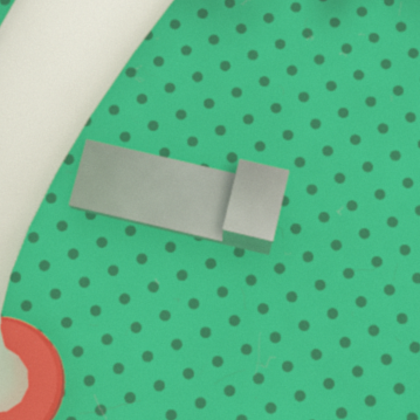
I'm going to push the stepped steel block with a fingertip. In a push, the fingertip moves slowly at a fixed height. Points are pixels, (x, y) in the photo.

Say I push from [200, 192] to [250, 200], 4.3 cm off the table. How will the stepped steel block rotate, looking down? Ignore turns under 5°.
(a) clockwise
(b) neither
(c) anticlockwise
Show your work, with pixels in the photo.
In the photo, it goes mostly right.
The center of mass is at [212, 201]. Projected to the push's height, it's at [212, 194].
The push's line passes through the center of mass.
Pushing right, through the center of mass, slides it with almost no turn.
Answer: b
